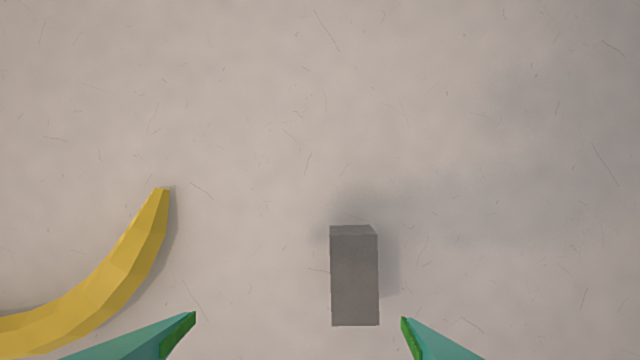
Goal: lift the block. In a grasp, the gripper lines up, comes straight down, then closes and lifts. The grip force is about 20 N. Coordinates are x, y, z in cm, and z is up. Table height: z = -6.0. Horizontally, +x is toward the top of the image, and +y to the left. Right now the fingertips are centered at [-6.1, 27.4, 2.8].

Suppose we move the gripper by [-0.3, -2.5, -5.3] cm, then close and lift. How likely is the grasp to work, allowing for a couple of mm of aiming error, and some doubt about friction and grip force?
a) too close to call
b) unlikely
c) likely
a

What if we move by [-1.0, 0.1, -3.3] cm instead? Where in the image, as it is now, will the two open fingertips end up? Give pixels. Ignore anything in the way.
[220, 311] and [384, 315]

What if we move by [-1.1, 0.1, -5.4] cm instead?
[233, 298] and [379, 301]

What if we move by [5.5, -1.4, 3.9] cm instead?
[192, 165] and [483, 169]

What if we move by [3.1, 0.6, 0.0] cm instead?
[178, 232] and [383, 236]

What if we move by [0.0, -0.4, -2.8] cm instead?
[228, 293] and [397, 297]

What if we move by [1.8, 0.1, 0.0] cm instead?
[193, 267] and [397, 272]

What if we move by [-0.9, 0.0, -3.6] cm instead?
[224, 305] and [385, 309]
